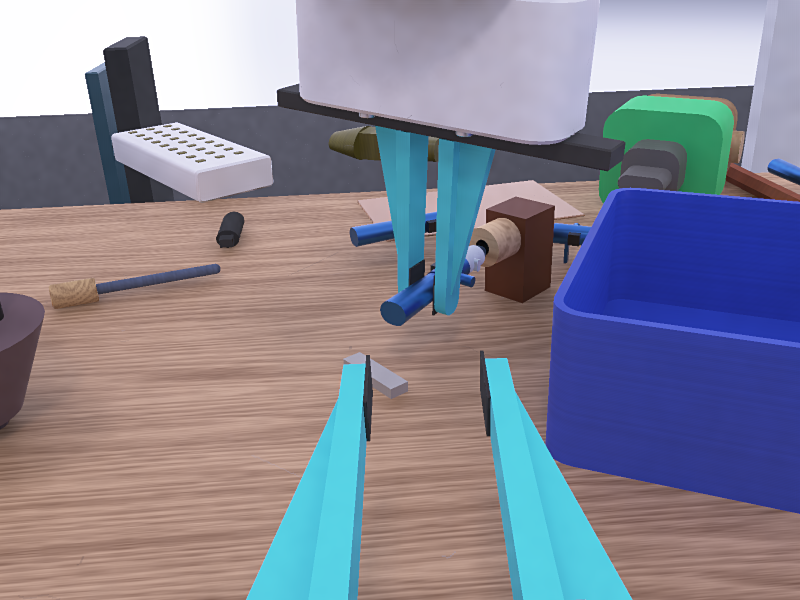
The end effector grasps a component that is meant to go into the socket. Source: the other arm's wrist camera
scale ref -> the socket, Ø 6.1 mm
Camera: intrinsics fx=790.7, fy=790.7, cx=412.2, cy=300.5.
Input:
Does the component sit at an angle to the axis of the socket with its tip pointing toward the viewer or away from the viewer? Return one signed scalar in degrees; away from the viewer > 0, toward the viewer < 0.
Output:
8

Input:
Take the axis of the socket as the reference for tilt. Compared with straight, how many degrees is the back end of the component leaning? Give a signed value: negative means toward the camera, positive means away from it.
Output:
-8°

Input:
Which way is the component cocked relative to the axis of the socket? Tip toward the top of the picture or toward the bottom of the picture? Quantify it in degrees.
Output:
up, 6°

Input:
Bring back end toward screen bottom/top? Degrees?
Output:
Toward screen top, 6°

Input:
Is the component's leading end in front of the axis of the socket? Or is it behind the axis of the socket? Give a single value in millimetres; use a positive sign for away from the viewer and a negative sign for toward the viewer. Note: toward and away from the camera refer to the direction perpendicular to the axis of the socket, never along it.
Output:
1

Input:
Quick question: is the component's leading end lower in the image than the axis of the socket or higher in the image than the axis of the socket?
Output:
lower

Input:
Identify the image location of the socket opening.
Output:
(482, 247)

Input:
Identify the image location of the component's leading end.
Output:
(481, 251)

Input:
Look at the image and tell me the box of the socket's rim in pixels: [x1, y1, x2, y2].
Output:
[476, 239, 488, 255]

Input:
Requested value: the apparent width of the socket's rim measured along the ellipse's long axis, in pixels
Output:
16 px

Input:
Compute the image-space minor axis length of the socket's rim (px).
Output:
12 px

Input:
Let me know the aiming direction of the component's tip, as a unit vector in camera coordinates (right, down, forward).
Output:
[0.54, -0.38, 0.75]

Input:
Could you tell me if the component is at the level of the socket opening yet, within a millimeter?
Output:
yes

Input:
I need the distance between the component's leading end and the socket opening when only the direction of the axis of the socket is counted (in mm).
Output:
0 mm

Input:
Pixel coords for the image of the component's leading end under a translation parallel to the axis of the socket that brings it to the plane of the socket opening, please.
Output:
(482, 250)

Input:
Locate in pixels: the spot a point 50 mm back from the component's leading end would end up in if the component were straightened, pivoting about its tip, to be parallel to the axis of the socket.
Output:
(390, 294)

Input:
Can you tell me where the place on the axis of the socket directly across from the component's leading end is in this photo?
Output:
(481, 247)

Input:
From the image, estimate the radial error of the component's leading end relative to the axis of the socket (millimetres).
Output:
1 mm
